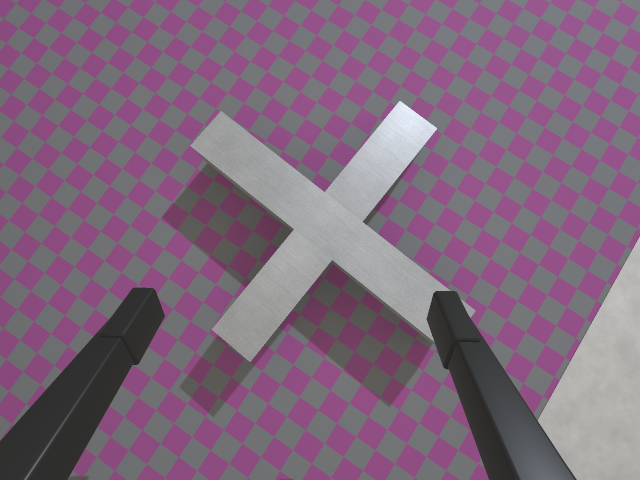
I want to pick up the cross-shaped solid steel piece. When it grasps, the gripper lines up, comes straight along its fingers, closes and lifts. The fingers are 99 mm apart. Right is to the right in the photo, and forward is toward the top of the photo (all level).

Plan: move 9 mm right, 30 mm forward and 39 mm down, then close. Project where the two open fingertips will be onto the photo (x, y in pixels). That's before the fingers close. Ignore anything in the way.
(220, 235) and (418, 237)

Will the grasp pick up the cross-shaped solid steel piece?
No.

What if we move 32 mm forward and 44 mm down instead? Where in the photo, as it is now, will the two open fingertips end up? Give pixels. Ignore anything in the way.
(206, 233) and (398, 235)

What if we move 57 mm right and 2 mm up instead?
(315, 303) and (590, 306)

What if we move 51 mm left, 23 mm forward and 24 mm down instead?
(78, 246) and (297, 248)

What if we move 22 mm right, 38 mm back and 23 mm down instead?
(234, 388) and (466, 391)

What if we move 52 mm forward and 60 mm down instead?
(218, 202) and (390, 203)

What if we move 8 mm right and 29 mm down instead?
(210, 297) and (425, 299)

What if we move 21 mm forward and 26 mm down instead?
(191, 250) and (408, 252)
